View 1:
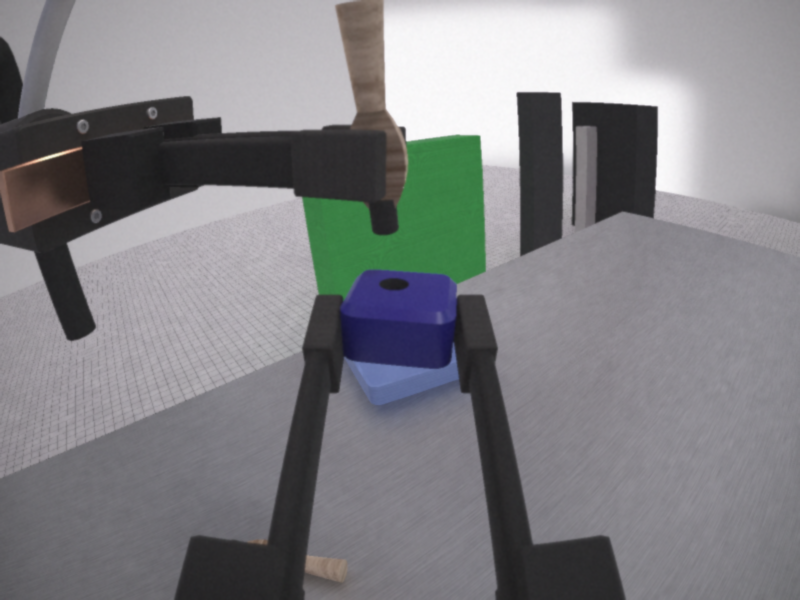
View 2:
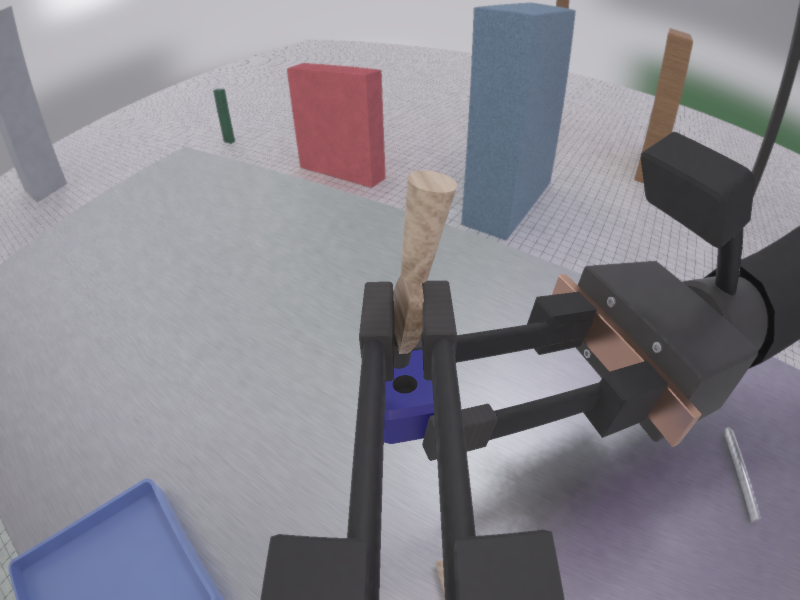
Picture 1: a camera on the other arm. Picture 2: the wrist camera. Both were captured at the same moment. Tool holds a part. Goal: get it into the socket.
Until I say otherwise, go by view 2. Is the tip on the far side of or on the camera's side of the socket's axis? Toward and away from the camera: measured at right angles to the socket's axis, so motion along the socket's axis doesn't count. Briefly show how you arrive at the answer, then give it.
View 2: tip at x=397, y=360, socket at x=404, y=384
View 1: tip at x=385, y=229, socket at x=394, y=284
Let g be the gap along the axis, d the offset away from view 2's camera, and s the offset to the right in view 2
s ≈ -2.1 mm
In view 2 it looks 7.5 mm out along the axis: 0.67 g + 0.74 d + 0.01 s = 7.5
In view 1 it looks 14.9 mm out along the axis: 0.91 g - 0.13 d - 0.4 s = 14.9
Solving: g = 15.0 mm, d = -3.4 mm
=> Camera's side
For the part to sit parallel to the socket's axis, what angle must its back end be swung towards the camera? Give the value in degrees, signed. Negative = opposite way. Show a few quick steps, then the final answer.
If it were straight, the part would be seen about 45° from end-on
It's seen about 42° from end-on
Its back end leans 45 - 42 = 3° towards the camera, so its tip points away from the camera
=> -3
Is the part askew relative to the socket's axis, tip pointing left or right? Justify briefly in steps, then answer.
Tip at x=397, y=360
50 mm back along its center line: x=425, y=220
If it were straight, that would be at x=391, y=212
The difference has a component of 32.7 px right
At about 4.15 px/mm, that's 32.7 / 4.15 = 7.9 mm
Its back end leans asin(7.9 / 50) = 9° that way, so its tip points left
=> Left
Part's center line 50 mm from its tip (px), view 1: x=363, y=43
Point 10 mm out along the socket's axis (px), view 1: x=394, y=250
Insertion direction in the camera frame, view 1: [-0.02, 0.89, 0.45]
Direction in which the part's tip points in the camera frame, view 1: [0.09, 0.82, 0.57]
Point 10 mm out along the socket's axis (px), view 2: x=404, y=363
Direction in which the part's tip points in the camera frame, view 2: [-0.13, 0.75, 0.64]
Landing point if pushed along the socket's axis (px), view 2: x=399, y=391
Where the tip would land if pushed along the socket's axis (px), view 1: x=385, y=279
